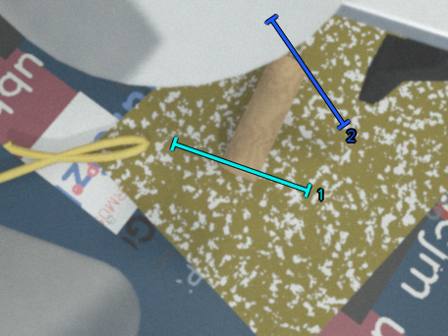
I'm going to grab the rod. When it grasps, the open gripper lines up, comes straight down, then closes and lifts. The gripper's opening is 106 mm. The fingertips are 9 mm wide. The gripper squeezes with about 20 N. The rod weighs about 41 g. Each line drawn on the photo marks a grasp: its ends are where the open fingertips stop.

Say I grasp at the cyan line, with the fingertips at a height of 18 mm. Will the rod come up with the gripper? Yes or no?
Yes
